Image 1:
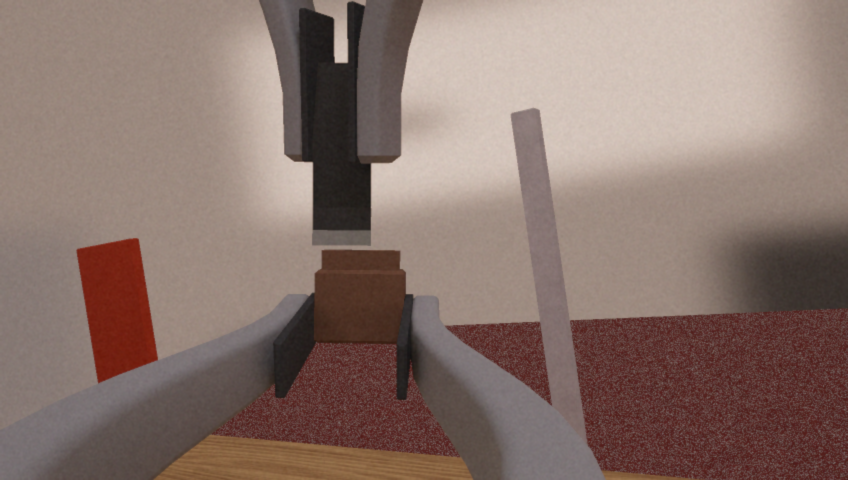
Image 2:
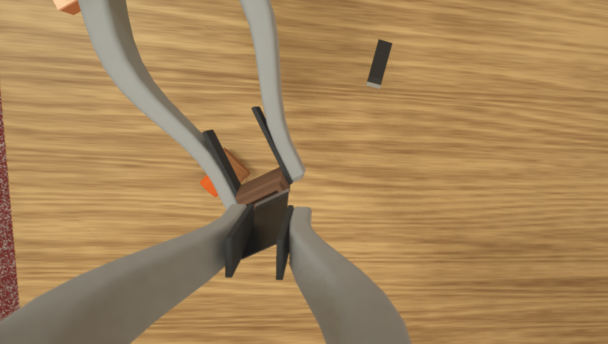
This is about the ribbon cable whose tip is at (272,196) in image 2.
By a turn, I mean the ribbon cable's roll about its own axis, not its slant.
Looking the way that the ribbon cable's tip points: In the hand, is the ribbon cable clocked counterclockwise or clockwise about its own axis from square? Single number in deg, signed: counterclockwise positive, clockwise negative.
27
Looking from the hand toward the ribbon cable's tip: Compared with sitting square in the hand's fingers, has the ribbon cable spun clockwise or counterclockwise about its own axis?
counterclockwise
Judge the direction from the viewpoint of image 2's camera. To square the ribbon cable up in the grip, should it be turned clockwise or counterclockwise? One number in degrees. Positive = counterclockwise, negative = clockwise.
-27
